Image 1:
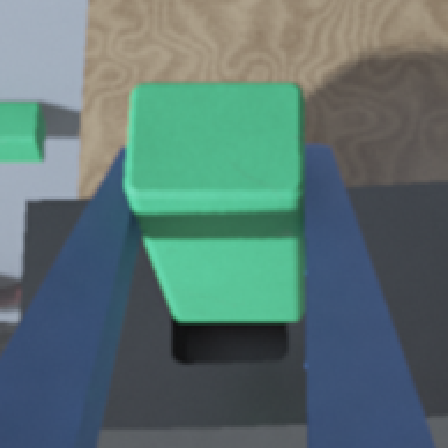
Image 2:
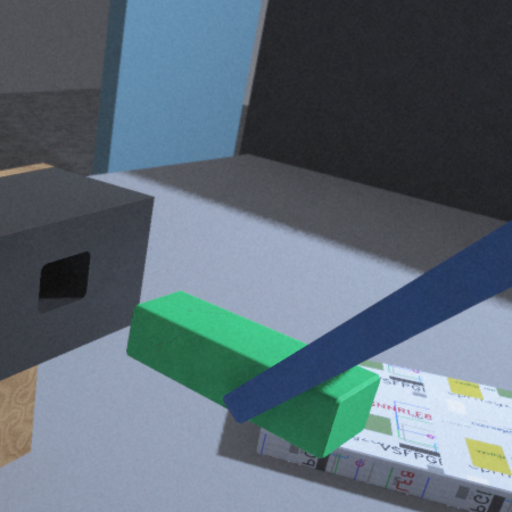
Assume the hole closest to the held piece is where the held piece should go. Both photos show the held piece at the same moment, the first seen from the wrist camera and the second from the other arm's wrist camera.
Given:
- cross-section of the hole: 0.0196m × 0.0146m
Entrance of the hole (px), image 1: (228, 320)
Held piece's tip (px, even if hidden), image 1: (239, 276)
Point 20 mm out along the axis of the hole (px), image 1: (216, 286)
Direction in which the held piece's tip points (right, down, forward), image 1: [0.01, 0.52, 0.86]
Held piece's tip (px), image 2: (153, 321)
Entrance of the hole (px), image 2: (64, 282)
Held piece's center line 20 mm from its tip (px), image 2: (227, 357)
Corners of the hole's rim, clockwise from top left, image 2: (41, 265), (91, 249), (86, 297), (37, 315)
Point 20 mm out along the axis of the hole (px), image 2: (122, 307)
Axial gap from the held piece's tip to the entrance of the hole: 32 mm
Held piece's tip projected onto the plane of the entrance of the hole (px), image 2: (54, 277)
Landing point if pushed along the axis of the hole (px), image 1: (255, 333)

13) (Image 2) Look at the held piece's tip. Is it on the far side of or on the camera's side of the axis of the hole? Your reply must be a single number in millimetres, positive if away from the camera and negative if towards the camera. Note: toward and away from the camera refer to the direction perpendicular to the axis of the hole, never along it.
-5

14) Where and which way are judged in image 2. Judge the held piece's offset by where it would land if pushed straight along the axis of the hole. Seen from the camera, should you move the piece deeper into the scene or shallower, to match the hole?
Deeper

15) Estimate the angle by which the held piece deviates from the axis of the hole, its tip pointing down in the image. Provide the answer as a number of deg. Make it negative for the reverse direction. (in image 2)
-1
